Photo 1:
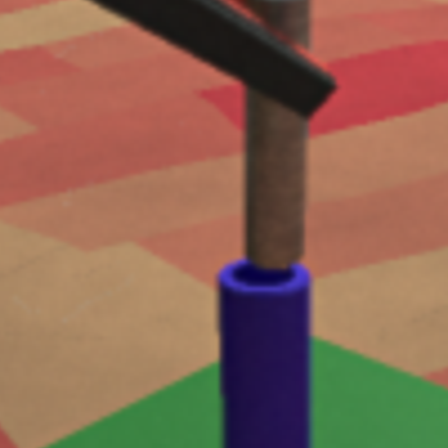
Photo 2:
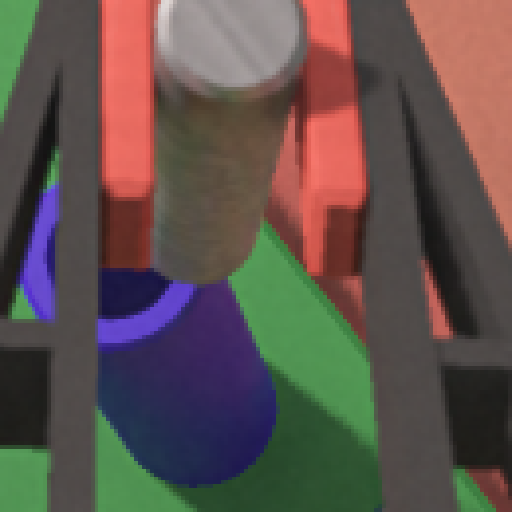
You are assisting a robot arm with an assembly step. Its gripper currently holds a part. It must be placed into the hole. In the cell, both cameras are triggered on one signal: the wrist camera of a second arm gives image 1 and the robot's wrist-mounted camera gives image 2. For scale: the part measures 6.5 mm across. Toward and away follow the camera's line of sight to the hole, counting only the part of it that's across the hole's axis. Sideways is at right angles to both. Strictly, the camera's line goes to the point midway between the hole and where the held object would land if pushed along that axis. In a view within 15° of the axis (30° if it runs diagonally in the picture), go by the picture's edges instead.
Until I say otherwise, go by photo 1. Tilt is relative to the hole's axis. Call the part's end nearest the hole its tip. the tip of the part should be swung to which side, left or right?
right
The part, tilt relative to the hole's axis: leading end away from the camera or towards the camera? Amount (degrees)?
away, 9°
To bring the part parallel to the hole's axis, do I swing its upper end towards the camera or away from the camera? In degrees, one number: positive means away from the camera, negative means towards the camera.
9
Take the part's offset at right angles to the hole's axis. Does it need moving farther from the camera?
Yes.
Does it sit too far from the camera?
No.
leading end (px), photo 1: [273, 255]
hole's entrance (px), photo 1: [263, 274]
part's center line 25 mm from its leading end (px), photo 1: [277, 44]
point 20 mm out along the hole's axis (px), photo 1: [259, 101]
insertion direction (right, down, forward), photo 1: [0.05, 0.81, 0.59]
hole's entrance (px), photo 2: [112, 254]
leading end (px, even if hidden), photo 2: [195, 226]
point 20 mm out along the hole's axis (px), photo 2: [52, 145]
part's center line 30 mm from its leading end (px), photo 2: [231, 38]
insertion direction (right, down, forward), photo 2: [0.22, 0.35, 0.91]
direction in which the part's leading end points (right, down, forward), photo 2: [0.05, 0.36, 0.93]
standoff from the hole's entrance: 4 mm
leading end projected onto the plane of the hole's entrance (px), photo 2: [204, 247]
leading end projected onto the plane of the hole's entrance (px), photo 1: [274, 291]
